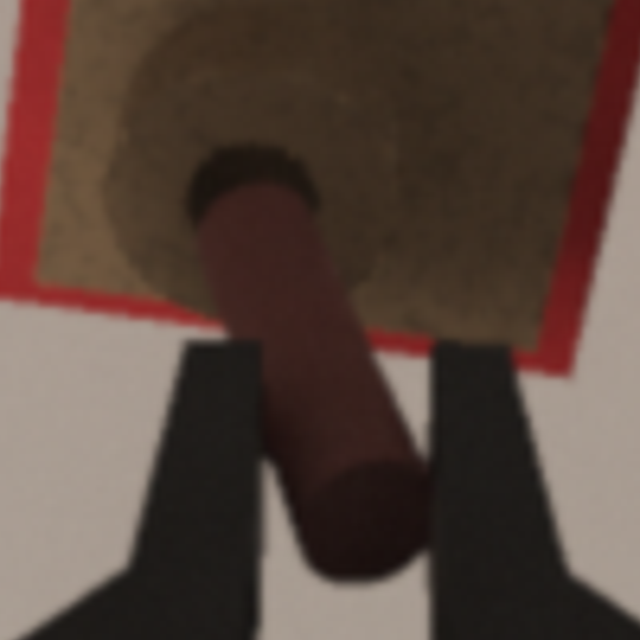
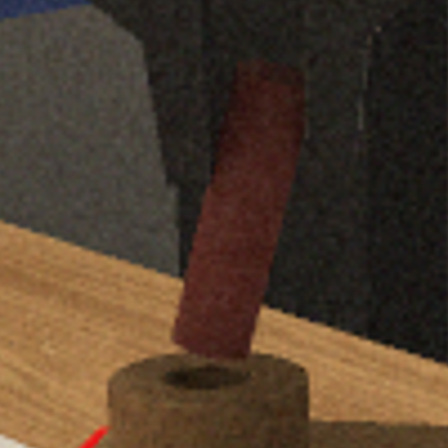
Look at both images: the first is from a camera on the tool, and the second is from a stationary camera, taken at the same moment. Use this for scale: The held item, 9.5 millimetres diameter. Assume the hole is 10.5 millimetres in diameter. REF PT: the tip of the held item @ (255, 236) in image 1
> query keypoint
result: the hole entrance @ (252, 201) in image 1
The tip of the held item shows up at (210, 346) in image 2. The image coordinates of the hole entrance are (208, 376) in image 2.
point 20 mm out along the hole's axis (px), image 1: (239, 353)
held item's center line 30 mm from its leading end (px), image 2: (270, 100)
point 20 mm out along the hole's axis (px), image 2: (203, 209)
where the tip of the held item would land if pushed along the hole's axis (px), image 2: (210, 378)
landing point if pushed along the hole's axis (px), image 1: (257, 209)

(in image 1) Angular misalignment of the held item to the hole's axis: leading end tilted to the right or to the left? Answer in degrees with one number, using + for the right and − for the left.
-15
